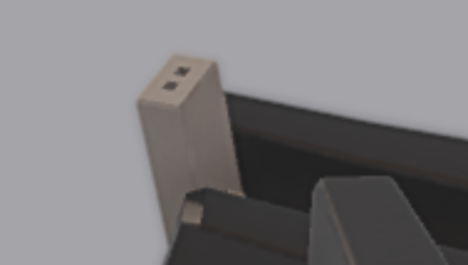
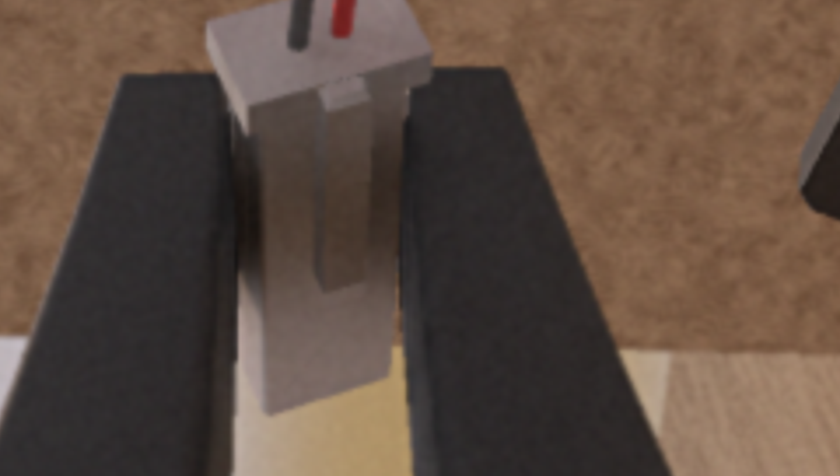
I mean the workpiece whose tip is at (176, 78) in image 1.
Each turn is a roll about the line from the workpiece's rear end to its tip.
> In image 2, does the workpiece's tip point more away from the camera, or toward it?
away

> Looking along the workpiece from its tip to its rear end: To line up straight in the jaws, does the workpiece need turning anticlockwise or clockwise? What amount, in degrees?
20 degrees anticlockwise

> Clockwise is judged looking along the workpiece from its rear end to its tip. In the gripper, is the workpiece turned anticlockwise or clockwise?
anticlockwise
